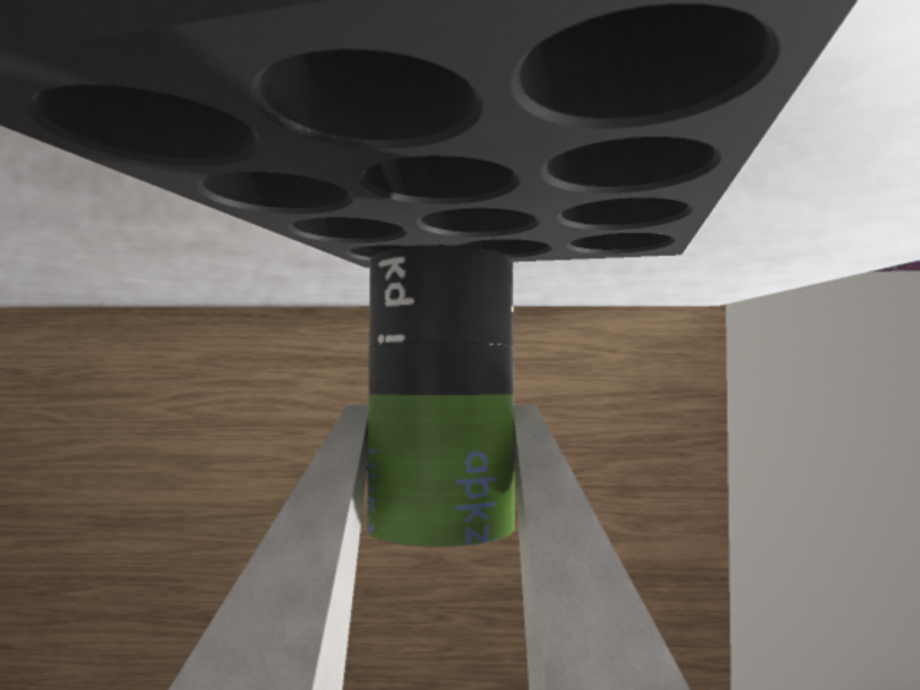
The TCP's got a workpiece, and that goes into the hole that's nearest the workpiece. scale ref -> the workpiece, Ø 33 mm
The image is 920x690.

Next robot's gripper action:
Swing the workpiece's back end 2° away from the viewer, pivoting on its leading end. Shift the workpiece 4.9 mm toward the viewer. Then guide it straight in.

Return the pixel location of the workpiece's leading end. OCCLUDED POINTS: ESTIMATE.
(441, 260)

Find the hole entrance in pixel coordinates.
(440, 183)

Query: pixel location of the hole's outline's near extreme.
(439, 157)

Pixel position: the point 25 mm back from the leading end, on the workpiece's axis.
(441, 368)

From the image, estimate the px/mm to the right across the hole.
4.5

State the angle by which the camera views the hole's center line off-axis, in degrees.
73

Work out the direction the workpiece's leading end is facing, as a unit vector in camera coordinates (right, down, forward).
[0.00, -1.00, 0.07]

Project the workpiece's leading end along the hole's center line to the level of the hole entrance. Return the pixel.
(441, 189)

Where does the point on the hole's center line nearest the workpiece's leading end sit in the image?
(439, 256)
